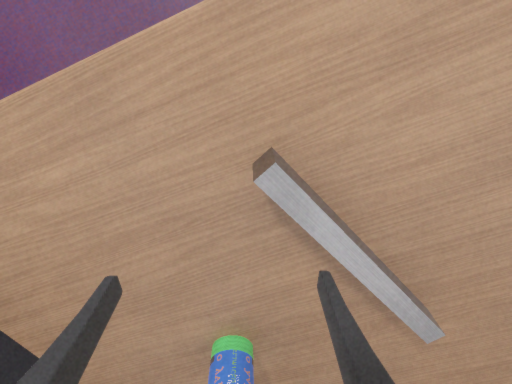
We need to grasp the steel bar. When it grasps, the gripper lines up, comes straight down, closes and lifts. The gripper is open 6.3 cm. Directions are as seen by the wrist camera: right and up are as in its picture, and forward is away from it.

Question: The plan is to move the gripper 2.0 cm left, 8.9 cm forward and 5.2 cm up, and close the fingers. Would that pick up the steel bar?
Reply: No

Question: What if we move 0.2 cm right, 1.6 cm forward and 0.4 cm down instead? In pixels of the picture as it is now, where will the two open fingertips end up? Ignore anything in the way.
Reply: [146, 278] and [312, 274]

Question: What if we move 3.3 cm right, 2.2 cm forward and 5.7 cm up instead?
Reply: [230, 122] and [386, 120]
